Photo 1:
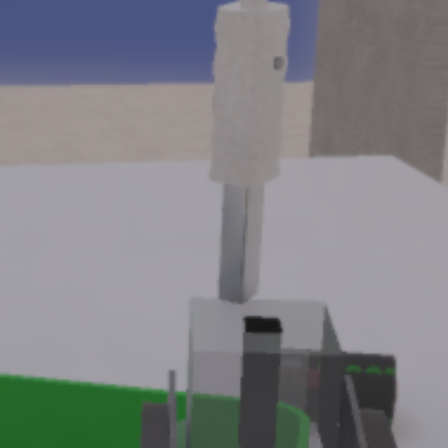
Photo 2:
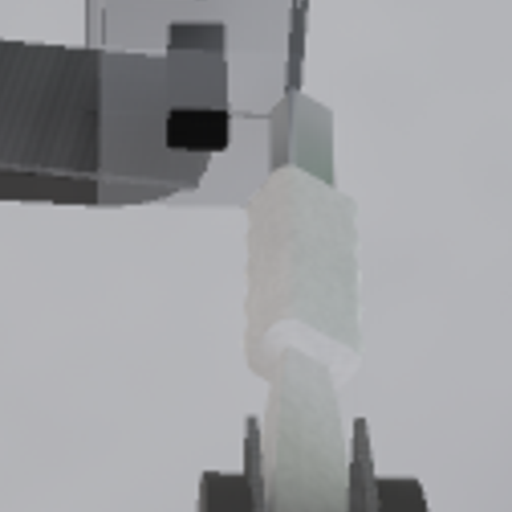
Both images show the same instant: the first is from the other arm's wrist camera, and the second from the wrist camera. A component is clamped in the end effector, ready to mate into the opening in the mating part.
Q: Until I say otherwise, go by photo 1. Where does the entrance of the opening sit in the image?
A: (262, 324)
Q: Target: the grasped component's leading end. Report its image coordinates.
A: (238, 296)
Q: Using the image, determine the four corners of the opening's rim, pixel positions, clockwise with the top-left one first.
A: (243, 316), (278, 317), (282, 333), (246, 332)
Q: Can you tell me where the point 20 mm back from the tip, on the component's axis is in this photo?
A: (247, 120)
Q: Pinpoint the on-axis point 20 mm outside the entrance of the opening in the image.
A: (273, 138)
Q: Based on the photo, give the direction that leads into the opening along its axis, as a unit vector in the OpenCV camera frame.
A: [-0.02, 0.96, 0.29]
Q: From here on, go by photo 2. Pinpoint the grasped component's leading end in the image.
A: (301, 111)
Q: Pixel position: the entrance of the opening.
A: (198, 130)
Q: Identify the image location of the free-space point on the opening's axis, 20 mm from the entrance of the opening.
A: (202, 278)
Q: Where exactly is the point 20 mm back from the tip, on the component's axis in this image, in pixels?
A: (302, 258)
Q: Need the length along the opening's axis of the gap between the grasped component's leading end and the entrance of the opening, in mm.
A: 0.3
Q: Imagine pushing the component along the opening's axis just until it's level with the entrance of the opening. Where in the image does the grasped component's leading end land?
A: (301, 109)
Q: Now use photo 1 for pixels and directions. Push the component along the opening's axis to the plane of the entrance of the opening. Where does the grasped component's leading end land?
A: (238, 298)
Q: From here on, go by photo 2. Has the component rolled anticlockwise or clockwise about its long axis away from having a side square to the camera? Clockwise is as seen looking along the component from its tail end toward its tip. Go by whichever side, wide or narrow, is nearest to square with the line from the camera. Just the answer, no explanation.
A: clockwise
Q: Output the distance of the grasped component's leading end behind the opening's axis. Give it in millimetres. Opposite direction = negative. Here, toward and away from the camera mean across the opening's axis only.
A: -1.3
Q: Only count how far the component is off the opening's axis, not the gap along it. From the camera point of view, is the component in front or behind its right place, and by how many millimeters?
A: In front, 1.3 mm
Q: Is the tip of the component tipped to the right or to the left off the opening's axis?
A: right
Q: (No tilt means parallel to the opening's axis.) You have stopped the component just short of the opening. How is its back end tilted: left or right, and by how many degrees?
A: Left, 3°
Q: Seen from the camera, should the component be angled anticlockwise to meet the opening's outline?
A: Yes
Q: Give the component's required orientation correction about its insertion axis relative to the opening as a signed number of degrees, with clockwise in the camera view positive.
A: -31°
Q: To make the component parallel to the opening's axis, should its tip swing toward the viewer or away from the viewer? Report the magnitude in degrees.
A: 0 degrees
